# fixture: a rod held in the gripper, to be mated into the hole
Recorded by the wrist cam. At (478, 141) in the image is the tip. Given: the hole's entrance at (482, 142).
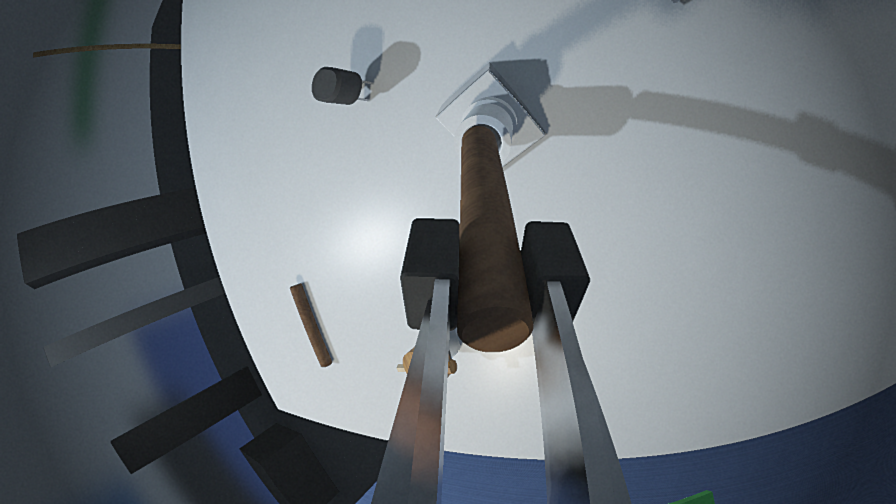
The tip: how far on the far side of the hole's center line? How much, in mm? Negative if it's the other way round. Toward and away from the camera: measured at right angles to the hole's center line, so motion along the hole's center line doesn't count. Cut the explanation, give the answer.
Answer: -2.6
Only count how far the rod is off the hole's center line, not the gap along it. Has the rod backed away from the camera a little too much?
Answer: No
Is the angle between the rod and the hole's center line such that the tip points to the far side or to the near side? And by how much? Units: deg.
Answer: 1 deg to the near side
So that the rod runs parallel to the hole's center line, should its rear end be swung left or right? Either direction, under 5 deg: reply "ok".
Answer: left
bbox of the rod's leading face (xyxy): [463, 127, 493, 154]
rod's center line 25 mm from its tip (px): (481, 168)
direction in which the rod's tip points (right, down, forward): [0.04, -0.65, 0.76]
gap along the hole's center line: 8.0 mm
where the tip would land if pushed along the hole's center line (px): (481, 136)
